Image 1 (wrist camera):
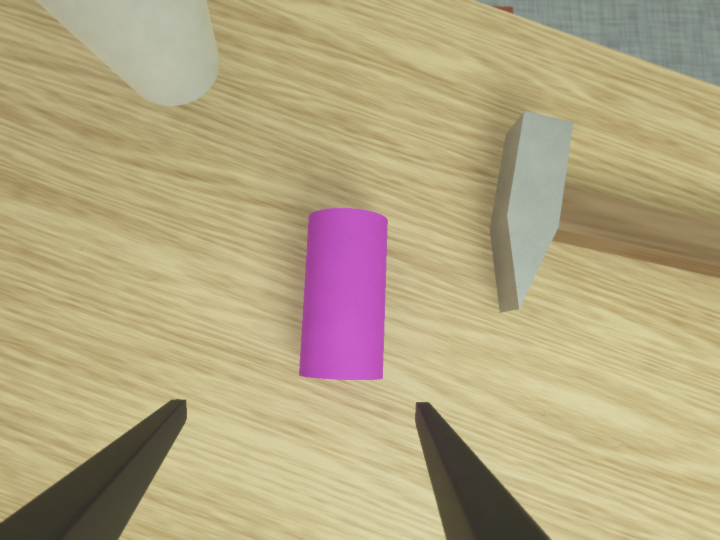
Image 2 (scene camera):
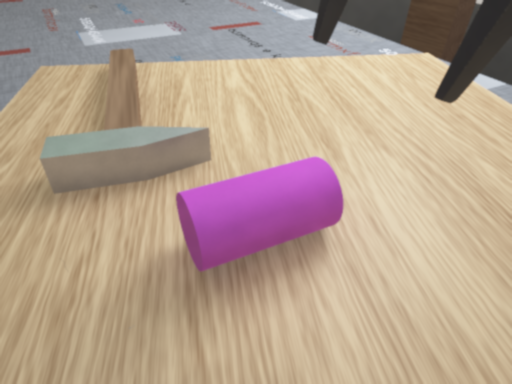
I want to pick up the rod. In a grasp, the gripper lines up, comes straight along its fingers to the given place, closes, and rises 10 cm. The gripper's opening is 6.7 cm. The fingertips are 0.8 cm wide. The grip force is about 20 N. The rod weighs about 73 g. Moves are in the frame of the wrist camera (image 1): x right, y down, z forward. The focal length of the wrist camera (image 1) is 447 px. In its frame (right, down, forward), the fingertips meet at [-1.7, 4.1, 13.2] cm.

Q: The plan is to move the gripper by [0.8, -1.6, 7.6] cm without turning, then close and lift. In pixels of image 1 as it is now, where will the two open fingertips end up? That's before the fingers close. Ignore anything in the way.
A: [267, 323] and [412, 326]

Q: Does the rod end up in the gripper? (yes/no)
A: yes
